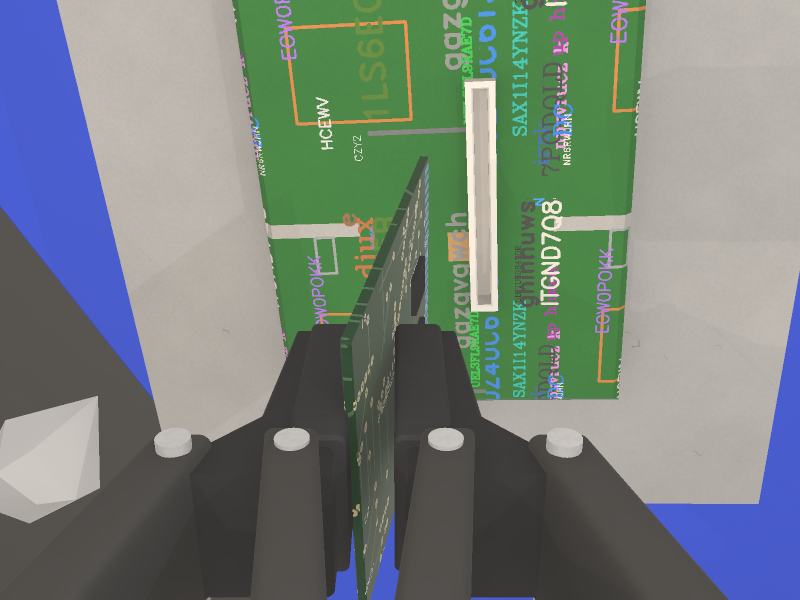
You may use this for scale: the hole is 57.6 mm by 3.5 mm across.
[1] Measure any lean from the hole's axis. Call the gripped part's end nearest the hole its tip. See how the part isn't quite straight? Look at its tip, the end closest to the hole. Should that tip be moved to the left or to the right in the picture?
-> Left

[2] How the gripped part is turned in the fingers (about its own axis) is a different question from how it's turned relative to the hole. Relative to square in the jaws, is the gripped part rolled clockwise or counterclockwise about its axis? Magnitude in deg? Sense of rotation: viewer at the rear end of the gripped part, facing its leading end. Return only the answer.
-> 1 degree counterclockwise

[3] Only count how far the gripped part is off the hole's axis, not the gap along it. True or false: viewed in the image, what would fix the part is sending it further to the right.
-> True

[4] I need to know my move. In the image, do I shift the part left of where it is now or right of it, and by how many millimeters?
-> Right of it, 12.2 mm

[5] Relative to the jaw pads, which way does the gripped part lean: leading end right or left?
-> right

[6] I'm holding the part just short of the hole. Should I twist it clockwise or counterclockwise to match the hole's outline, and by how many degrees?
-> Counterclockwise, 4 degrees.

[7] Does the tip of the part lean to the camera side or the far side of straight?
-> It leans to the camera side, by 6°.

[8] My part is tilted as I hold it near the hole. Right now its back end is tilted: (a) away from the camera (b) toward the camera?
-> a

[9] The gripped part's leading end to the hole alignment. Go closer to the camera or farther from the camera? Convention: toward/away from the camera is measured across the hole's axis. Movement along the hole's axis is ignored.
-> closer

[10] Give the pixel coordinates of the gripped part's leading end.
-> [424, 280]

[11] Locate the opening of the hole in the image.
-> [482, 204]

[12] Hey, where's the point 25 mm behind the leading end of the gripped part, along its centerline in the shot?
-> [400, 353]

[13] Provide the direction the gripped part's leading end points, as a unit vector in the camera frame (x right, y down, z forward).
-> [0.20, -0.55, 0.81]

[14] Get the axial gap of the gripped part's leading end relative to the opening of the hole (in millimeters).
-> 42.7

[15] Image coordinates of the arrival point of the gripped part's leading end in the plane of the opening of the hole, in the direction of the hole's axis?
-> [433, 205]

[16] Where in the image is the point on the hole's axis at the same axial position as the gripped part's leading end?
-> [483, 280]
